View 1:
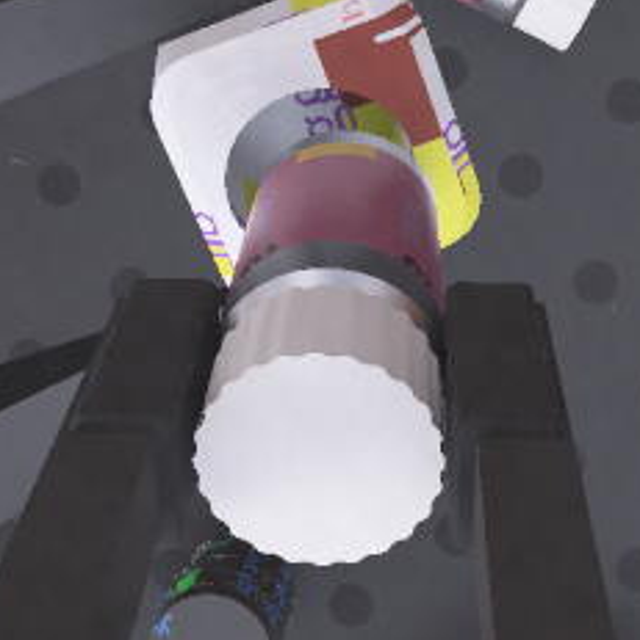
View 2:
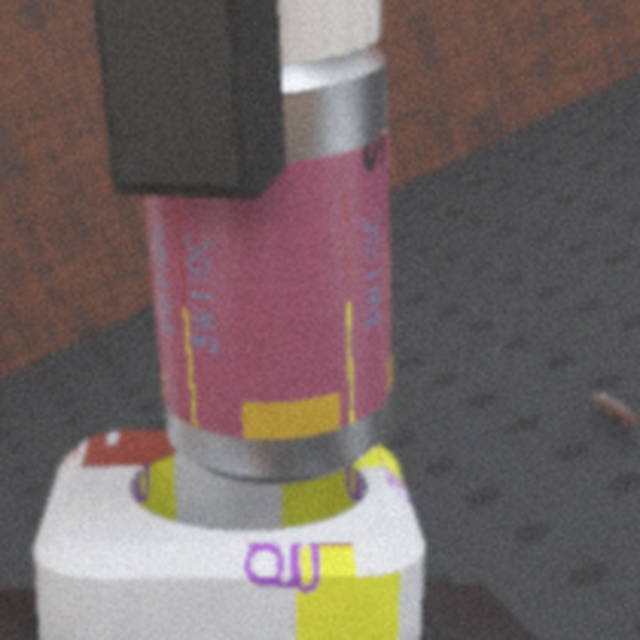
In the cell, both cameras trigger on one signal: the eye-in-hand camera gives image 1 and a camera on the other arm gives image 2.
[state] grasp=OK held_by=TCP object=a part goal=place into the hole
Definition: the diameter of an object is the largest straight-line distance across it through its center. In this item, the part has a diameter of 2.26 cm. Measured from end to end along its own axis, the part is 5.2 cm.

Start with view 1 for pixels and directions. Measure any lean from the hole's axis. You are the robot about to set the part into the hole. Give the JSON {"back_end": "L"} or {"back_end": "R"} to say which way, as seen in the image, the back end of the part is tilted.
{"back_end": "L"}
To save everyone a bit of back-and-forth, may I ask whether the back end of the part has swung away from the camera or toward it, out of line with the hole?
Toward
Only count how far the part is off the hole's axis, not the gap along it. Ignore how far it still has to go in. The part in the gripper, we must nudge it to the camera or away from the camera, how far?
To the camera, 3.0 mm.
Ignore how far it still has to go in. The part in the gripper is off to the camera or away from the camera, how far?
Away from the camera, 3.0 mm.
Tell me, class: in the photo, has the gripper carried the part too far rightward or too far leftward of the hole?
It has carried it too far rightward.
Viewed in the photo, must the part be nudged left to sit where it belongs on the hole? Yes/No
Yes
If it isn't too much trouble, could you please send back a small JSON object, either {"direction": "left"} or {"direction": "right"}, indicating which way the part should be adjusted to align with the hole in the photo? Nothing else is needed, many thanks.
{"direction": "left"}
